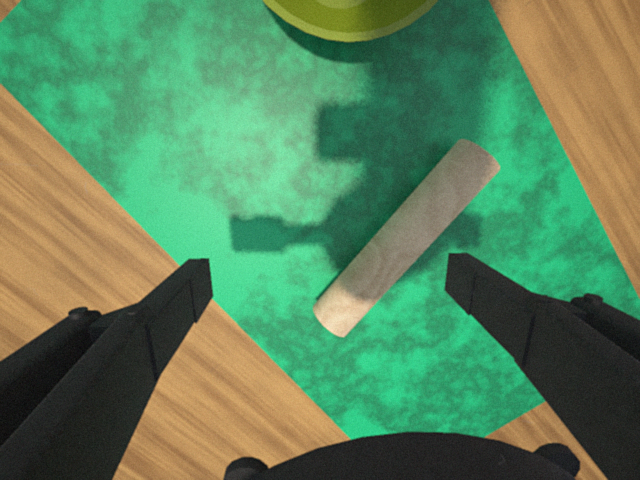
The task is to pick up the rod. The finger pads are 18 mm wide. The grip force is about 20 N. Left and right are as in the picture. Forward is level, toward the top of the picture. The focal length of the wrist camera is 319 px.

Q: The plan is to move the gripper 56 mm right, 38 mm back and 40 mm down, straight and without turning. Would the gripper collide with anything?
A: No.

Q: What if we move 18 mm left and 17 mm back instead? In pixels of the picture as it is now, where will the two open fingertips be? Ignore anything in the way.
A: (174, 313) and (403, 307)

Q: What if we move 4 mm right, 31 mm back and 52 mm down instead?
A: (246, 289) and (412, 285)
